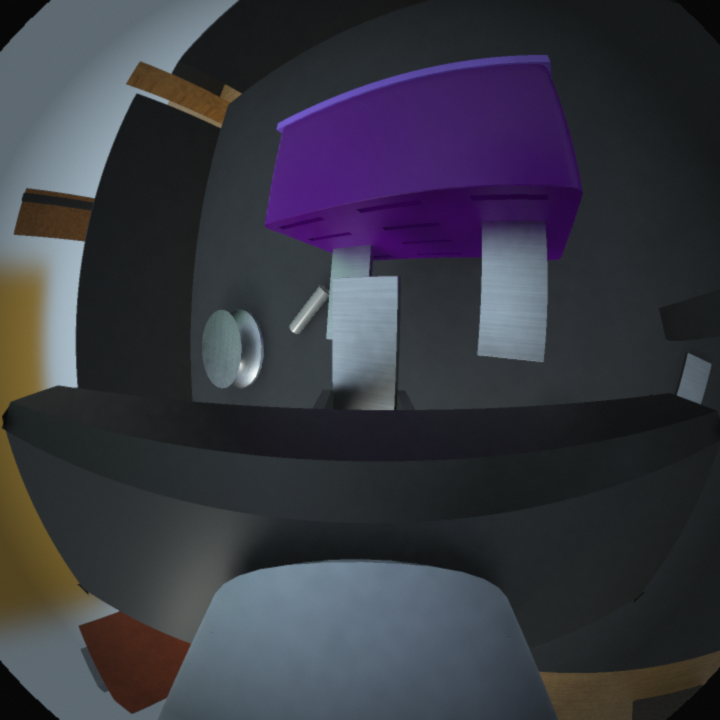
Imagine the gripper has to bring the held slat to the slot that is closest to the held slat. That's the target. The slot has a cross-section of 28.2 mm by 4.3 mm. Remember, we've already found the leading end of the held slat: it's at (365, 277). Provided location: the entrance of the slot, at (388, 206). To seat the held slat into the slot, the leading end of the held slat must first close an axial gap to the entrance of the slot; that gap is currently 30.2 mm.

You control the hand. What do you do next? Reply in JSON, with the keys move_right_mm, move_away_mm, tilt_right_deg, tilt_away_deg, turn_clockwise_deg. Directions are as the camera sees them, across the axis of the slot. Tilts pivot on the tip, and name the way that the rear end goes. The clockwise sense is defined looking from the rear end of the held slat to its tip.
{"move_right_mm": 7.2, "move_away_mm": -0.9, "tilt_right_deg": -3, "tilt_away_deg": -5, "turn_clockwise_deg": -5}
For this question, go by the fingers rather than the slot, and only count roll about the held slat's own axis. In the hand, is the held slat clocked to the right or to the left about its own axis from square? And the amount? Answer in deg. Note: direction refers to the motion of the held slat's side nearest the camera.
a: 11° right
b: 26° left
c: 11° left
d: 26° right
b
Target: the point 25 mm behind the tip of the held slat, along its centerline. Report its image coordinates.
(364, 341)
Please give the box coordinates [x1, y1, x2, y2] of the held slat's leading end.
[332, 275, 400, 278]
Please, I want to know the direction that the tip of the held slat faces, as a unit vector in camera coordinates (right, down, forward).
[0.01, -0.99, -0.17]
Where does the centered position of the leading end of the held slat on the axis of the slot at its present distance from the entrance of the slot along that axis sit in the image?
(384, 278)
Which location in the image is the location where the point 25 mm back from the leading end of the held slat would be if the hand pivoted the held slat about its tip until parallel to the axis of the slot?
(361, 341)
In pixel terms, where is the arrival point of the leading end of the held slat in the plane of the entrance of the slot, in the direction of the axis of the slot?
(370, 206)
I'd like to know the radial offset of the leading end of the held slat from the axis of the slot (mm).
7.2 mm
